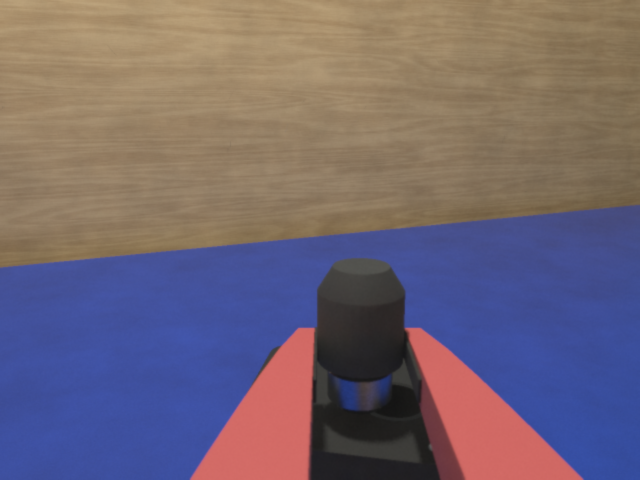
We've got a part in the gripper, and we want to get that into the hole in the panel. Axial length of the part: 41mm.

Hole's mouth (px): [394, 400]
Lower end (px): [359, 402]
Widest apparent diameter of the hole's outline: 62 px
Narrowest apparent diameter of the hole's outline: 33 px
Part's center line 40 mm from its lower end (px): [361, 270]
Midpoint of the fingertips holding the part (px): [358, 336]
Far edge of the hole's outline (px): [394, 384]
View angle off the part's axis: 60°
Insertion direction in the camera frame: [-0.02, 0.97, 0.25]
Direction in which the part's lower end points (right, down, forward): [0.00, 0.98, 0.22]
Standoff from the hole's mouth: 4.2 mm
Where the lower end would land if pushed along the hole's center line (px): [358, 415]
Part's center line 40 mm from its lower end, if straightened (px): [364, 272]
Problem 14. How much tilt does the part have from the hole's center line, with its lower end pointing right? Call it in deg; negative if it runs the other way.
+1
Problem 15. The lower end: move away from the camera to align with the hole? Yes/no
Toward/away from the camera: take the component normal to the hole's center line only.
Yes
